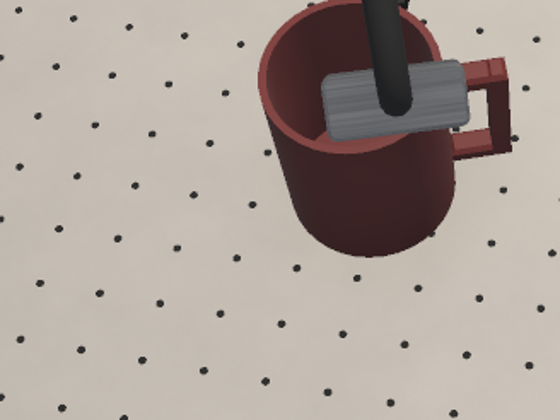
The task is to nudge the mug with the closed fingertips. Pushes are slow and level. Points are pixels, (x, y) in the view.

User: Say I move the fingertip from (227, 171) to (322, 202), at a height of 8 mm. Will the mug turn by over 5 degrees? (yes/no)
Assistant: yes
